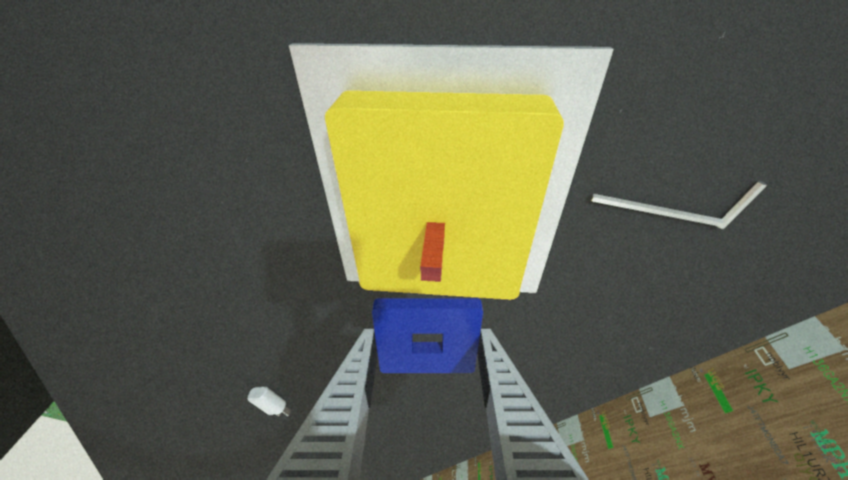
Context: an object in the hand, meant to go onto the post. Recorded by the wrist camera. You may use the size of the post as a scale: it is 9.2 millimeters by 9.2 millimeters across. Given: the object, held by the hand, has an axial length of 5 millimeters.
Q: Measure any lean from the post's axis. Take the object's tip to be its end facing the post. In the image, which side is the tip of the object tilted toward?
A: Left
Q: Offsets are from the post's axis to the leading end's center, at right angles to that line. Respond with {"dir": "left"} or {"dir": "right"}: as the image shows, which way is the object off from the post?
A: {"dir": "right"}
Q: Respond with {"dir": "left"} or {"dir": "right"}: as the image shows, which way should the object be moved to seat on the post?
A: {"dir": "left"}
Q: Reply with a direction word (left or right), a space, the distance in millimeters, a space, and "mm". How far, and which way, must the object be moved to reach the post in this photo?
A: left 1.2 mm
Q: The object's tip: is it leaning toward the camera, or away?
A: away
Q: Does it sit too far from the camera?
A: Yes.
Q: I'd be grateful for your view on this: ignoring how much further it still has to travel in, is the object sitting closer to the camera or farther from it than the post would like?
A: farther
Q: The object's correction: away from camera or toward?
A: Toward the camera.
